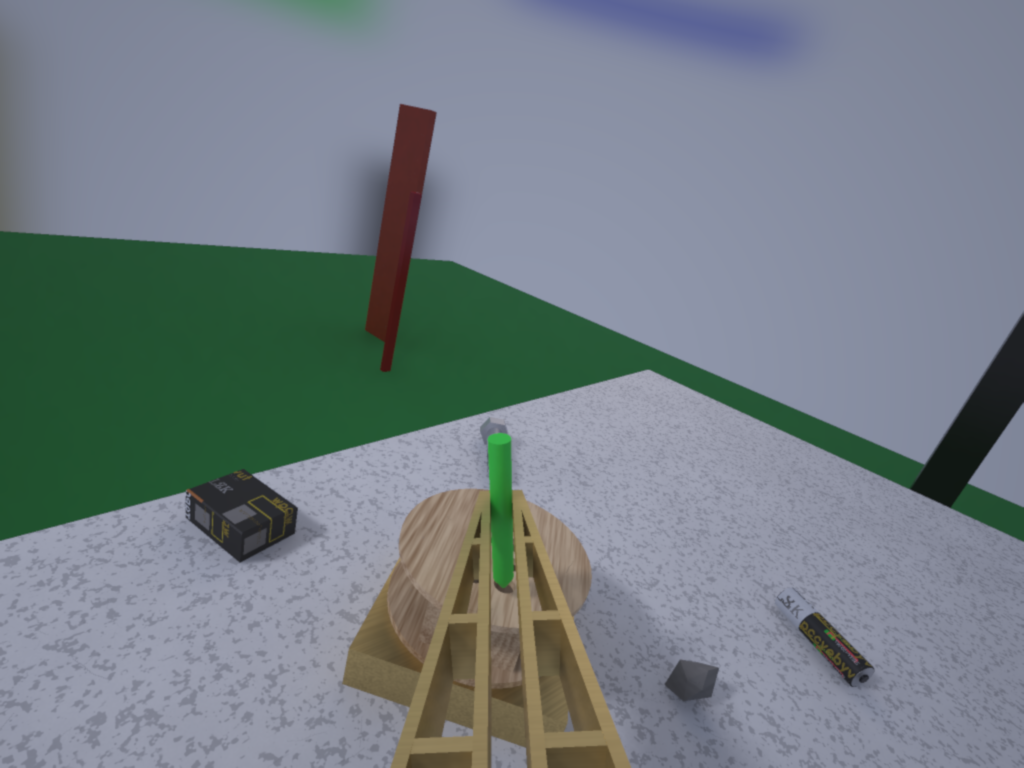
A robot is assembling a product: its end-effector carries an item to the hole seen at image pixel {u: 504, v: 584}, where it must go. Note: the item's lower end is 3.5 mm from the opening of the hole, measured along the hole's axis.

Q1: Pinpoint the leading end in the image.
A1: [503, 586]
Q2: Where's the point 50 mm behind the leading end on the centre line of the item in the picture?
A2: [500, 463]
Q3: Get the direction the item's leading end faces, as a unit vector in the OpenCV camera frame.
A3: [0.02, 0.92, 0.39]
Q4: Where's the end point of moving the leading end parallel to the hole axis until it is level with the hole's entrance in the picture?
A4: [501, 593]
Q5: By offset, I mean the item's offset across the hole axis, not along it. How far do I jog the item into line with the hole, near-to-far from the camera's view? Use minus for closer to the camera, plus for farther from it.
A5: +5 mm
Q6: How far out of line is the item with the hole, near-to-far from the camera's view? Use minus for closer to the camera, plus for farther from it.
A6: -5 mm
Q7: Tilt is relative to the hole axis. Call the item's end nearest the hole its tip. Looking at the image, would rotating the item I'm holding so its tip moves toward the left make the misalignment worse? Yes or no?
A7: No
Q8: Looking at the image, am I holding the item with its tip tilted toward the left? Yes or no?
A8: No
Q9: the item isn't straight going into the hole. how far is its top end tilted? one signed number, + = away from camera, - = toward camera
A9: -4°
